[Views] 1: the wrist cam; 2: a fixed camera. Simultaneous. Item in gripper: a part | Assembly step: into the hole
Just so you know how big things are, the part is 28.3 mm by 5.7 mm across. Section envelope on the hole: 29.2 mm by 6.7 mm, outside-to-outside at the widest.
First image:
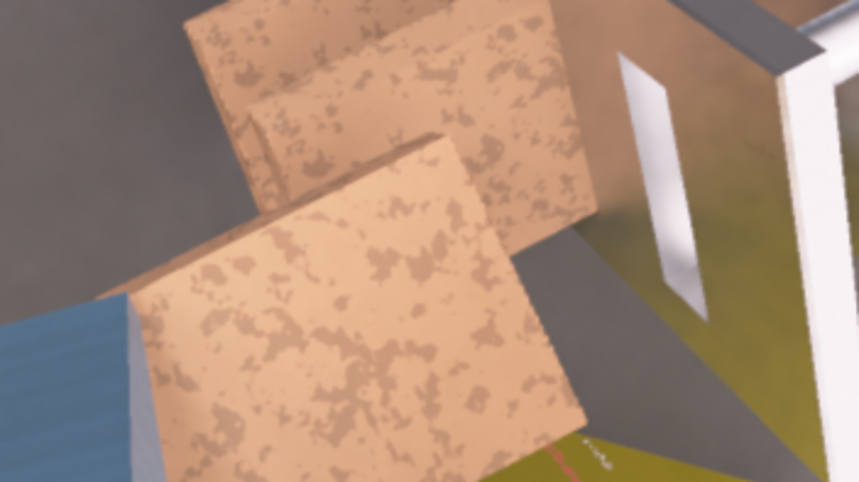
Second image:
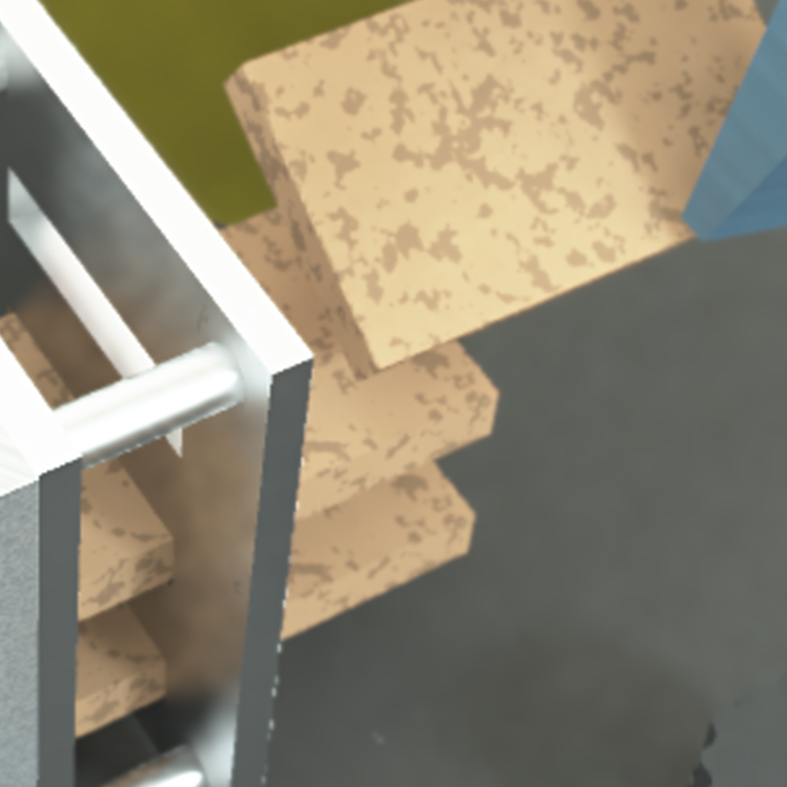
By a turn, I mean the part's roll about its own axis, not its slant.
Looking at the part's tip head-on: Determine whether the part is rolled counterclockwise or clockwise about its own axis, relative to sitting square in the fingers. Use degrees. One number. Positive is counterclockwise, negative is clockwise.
-31

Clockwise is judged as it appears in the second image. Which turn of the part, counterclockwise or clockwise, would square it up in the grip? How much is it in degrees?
counterclockwise, 31°
